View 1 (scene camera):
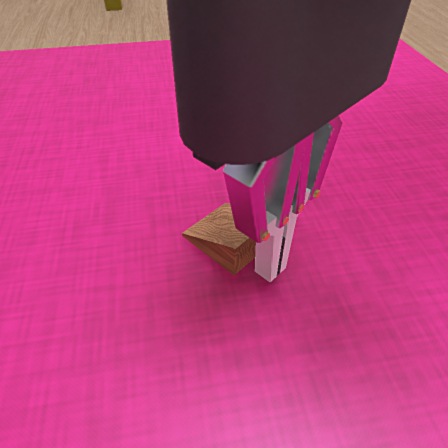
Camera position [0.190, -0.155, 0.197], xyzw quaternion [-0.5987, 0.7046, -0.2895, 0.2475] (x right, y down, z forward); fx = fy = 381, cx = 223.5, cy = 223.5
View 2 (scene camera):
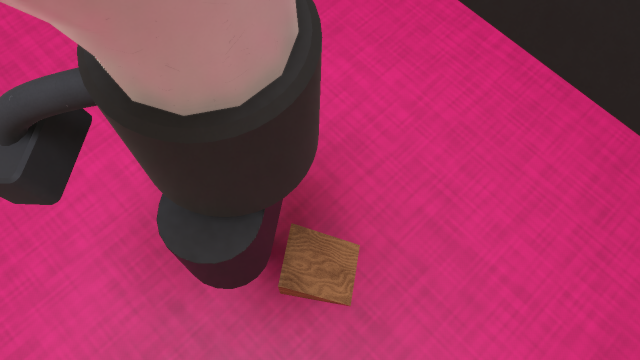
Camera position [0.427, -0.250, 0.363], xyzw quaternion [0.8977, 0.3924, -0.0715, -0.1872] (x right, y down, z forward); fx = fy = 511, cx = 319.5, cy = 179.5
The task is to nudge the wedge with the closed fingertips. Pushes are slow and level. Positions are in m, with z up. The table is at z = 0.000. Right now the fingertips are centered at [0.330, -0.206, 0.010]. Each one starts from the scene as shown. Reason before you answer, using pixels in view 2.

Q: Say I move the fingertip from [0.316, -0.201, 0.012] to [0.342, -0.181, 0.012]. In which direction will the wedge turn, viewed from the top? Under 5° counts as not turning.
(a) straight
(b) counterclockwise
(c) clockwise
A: Center of mass: [311, 264]
Path: [255, 223] to [300, 231]
Looking along the push, its line passes 0.021 m left of the center of mass.
Pushing on the left turns it clockwise.
Answer: c

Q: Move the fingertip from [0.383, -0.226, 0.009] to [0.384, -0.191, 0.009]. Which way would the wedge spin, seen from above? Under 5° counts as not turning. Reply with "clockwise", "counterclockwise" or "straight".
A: Center of mass: [311, 264]
Path: [292, 319] to [331, 285]
Looking along the push, its line passes 0.020 m right of the center of mass.
Pushing on the right turns it counterclockwise.
Answer: counterclockwise

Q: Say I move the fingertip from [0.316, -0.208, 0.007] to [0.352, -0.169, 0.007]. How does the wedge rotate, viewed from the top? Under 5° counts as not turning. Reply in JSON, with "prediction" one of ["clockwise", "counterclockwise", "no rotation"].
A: Center of mass: [311, 264]
Path: [249, 232] to [322, 232]
Looking along the push, its line passes 0.024 m left of the center of mass.
Pushing on the left turns it clockwise.
Answer: {"prediction": "clockwise"}

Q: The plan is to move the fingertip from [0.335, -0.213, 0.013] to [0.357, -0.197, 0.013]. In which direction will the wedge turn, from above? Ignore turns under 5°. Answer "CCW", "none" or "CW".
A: Center of mass: [311, 264]
Path: [259, 254] to [298, 261]
The line of the push goes through the center of mass.
That leaves almost no lever to turn it.
Answer: none

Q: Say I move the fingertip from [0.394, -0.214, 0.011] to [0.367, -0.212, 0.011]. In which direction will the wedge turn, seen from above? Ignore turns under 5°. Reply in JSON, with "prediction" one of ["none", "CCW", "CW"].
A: Center of mass: [311, 264]
Path: [316, 318] to [291, 287]
Looking along the push, its line passes 0.021 m left of the center of mass.
Pushing on the left turns it clockwise.
Answer: {"prediction": "CW"}
